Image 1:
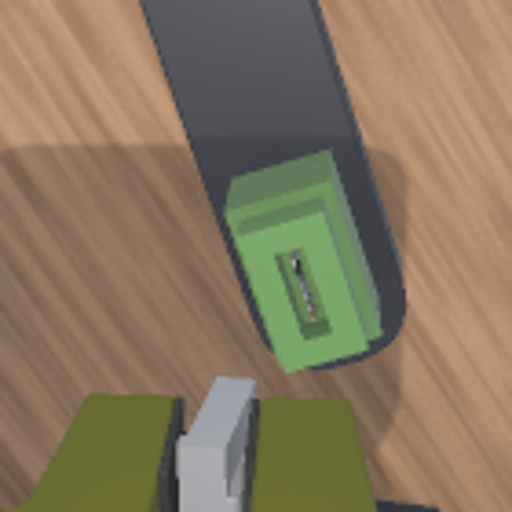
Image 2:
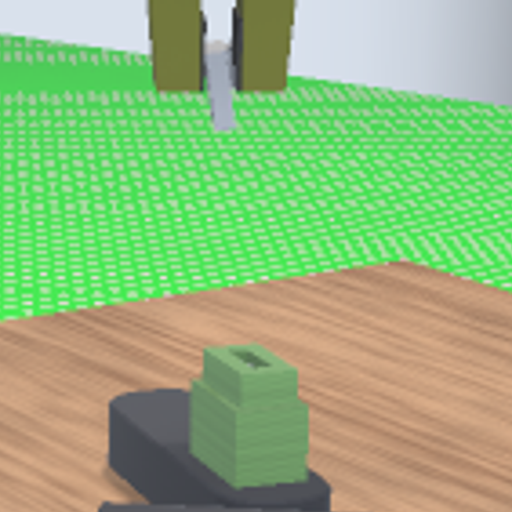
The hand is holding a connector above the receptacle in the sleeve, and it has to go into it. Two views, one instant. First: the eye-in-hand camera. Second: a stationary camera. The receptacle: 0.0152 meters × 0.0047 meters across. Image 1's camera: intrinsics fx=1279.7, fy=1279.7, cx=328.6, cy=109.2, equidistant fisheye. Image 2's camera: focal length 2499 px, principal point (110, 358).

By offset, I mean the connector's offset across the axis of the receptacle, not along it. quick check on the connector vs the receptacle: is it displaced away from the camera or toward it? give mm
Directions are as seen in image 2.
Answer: away from the camera, 4.0 mm

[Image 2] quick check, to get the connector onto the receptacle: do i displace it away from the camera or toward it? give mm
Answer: toward the camera, 4.0 mm

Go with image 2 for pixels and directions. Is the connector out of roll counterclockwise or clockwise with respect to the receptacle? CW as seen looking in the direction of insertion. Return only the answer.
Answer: clockwise

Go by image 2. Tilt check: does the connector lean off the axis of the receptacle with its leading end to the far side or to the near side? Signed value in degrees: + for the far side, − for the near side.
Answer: 1

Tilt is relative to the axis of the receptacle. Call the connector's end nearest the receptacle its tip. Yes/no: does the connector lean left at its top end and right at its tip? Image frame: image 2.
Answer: yes

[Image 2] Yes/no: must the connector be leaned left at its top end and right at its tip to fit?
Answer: no

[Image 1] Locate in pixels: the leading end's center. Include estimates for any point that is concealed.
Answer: (238, 434)

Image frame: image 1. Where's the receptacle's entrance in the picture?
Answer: (303, 294)

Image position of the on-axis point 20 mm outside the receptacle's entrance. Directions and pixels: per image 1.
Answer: (301, 349)

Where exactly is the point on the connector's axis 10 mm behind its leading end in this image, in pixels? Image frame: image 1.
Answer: (219, 478)

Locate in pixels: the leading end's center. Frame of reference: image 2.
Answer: (223, 124)

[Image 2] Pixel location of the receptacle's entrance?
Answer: (249, 358)

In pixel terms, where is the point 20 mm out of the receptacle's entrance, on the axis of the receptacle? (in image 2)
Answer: (252, 274)

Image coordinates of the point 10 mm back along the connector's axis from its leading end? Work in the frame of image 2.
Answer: (218, 80)

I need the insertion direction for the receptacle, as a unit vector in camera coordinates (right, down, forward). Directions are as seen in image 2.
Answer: [-0.01, 0.96, 0.27]

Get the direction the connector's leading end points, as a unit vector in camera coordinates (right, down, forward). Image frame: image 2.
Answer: [0.14, 0.95, 0.27]

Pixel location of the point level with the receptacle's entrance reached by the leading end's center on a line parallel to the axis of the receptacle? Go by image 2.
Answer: (218, 353)

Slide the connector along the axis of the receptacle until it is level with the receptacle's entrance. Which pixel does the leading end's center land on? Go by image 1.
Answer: (259, 266)

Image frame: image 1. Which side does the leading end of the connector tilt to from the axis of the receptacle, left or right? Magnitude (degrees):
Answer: 8 degrees right
